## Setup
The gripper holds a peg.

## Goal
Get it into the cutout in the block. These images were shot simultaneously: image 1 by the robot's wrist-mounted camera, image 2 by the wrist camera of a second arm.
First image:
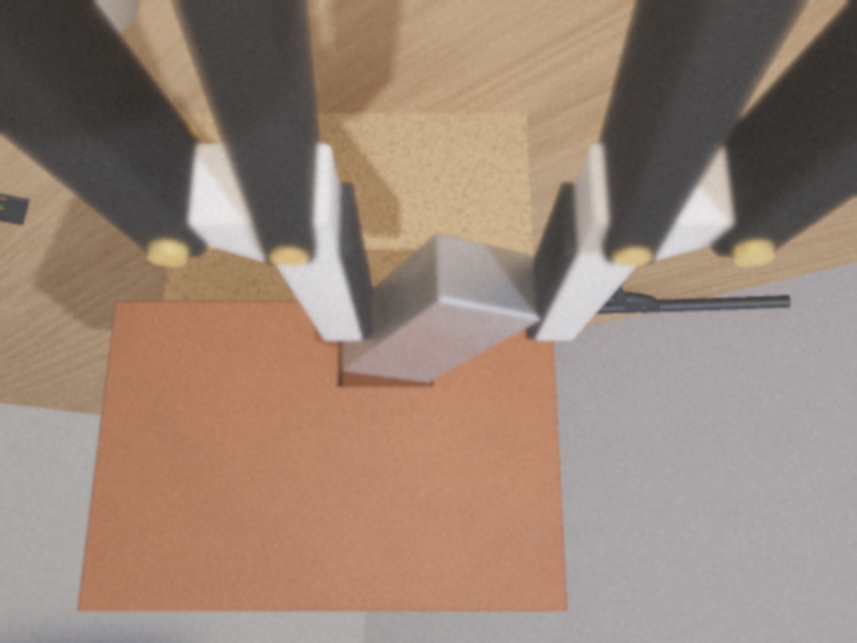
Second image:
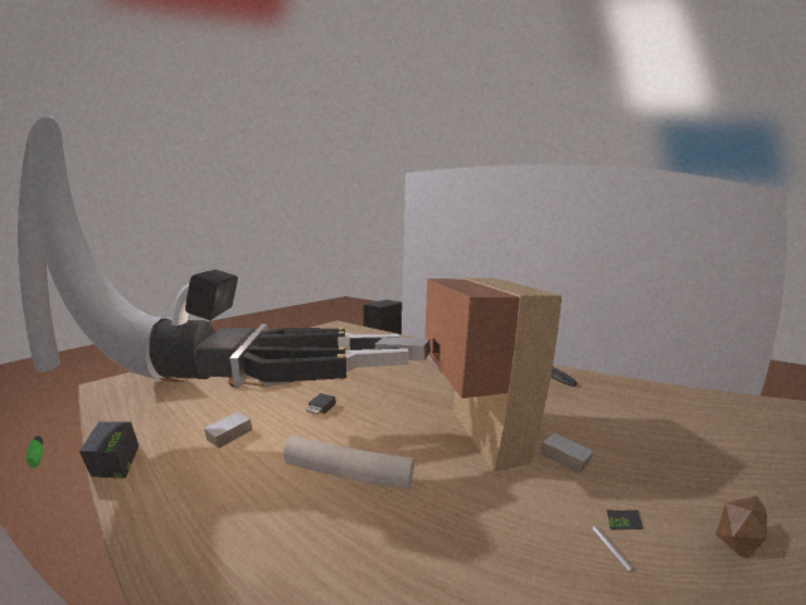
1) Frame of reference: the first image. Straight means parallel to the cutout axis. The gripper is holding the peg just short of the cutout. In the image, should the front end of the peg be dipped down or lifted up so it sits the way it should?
up
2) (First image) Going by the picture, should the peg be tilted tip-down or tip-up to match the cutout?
tip-up
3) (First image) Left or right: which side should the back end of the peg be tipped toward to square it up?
Left
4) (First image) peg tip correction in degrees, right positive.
28.0
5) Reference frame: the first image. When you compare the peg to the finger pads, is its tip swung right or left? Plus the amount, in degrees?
28.0° left
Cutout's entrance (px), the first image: [385, 356]
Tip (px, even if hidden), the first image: [385, 349]
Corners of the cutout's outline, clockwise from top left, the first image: [338, 326], [433, 326], [433, 387], [336, 387]
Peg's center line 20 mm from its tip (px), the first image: [431, 317]
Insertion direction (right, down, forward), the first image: [0.00, 0.29, 0.96]
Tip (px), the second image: [427, 349]
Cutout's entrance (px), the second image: [436, 349]
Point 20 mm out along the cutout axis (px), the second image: [411, 350]
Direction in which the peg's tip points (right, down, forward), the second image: [0.95, 0.00, -0.31]
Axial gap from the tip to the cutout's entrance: 0.68 cm
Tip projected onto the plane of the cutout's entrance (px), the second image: [436, 348]
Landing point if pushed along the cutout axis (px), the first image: [386, 357]
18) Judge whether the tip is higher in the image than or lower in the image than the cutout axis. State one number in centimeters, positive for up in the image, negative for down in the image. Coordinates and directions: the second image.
0.03
